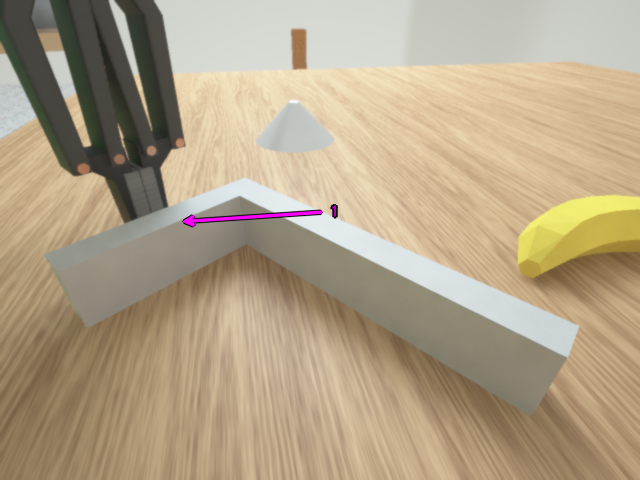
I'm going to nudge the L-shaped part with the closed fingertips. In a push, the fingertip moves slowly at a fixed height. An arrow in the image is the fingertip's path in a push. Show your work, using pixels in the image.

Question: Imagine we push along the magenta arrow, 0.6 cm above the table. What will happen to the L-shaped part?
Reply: Center of mass: (284, 259)
Path: (320, 212) to (185, 221)
Looking along the push, its line passes 5.8 cm right of the center of mass.
Pushing on the right turns it counterclockwise.
Answer: It slides, and turns counterclockwise by about 15° (seen from above).
